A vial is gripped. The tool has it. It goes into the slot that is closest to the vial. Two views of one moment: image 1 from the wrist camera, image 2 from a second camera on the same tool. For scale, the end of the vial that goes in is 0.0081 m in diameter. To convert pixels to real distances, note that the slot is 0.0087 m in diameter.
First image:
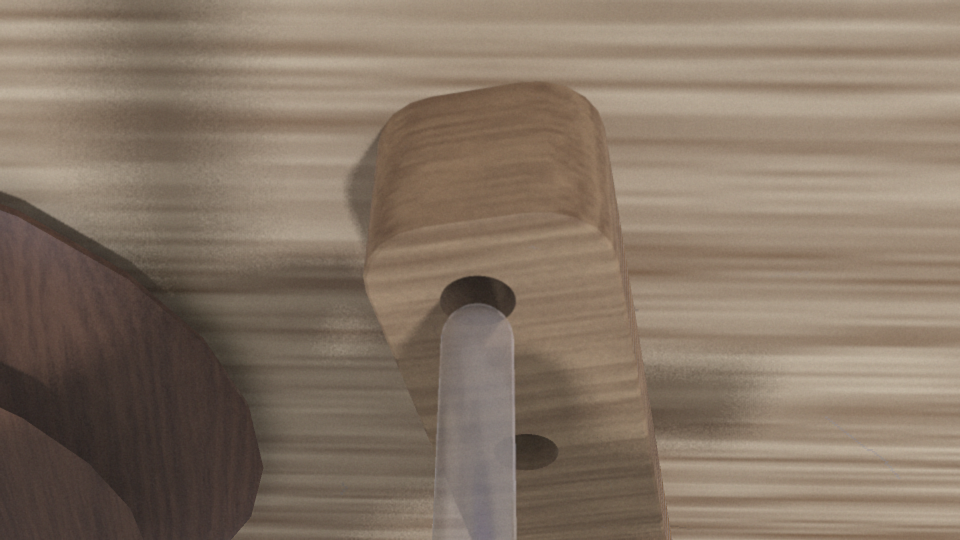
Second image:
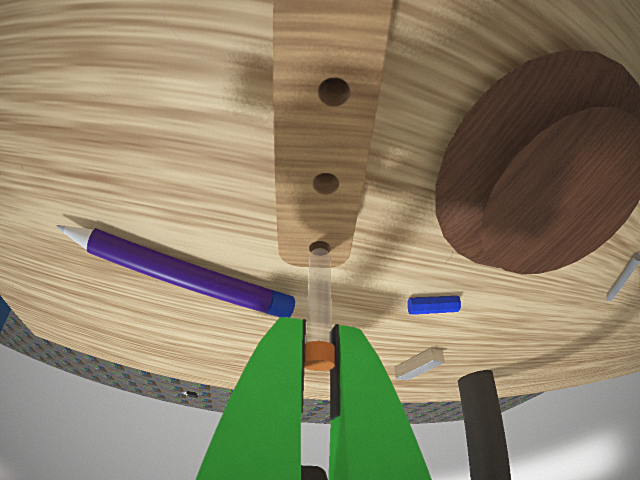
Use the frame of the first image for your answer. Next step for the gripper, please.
It's lined up and straight, so slide it straight in.
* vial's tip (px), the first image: (477, 312)
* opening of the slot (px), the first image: (478, 301)
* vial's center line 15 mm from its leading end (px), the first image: (476, 422)
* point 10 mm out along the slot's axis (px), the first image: (476, 371)
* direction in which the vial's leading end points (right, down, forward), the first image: [0.01, -0.73, 0.68]
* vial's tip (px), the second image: (320, 251)
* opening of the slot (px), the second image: (319, 248)
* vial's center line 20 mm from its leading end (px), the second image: (319, 294)
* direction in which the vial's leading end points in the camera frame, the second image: [0.01, -0.73, 0.68]
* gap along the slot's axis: 1 mm
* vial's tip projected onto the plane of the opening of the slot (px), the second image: (320, 248)
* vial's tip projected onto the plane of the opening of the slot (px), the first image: (477, 302)
